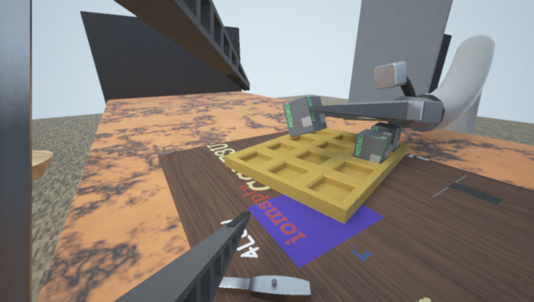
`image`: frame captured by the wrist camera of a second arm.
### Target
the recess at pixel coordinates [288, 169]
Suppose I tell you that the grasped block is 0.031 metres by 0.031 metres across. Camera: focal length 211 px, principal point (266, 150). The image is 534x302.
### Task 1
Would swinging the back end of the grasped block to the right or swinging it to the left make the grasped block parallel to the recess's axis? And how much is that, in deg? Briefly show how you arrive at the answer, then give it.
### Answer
Leading end at (308, 133)
30 mm back along its center line: (302, 107)
If it were straight, that would be at (310, 106)
The difference has a component of 7.7 px to the left
At about 0.92 px/mm, that's 7.7 / 0.92 = 8.4 mm
Its back end leans asin(8.4 / 30) = 16° that way, so its leading end points to the right
Final answer: Right, 16°
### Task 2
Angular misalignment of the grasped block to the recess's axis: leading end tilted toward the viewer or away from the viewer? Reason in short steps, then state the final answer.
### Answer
If it were straight, the grasped block would be seen about 74° from end-on
It's seen about 89° from end-on
Its back end leans 89 - 74 = 15° away from the viewer, so its leading end points toward the viewer
Final answer: Toward
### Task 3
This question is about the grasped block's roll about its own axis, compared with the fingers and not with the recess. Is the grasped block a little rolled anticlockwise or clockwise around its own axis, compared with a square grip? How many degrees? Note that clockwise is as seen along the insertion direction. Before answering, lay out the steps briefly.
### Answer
Across its leading end, its midline runs from (298, 135) to (320, 130)
Square in the fingers, that would run from (301, 134) to (316, 131)
So it's rolled about 24° anticlockwise
Final answer: Anticlockwise, 24°
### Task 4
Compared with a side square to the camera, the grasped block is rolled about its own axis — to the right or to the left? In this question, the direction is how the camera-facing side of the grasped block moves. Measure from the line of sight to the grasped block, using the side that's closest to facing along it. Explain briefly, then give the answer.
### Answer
Across its leading end, its midline runs from (298, 135) to (320, 130)
Square to the camera, that would run from (296, 136) to (321, 129)
So it's rolled about 31° to the left
Final answer: Left
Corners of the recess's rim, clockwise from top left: (267, 169), (286, 161), (309, 169), (291, 180)
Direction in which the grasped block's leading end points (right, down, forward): [0.24, 0.97, 0.05]
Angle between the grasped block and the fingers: 101°
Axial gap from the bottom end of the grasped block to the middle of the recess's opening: 34.0 mm
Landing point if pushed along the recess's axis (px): (307, 160)
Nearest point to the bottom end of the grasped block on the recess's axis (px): (289, 139)
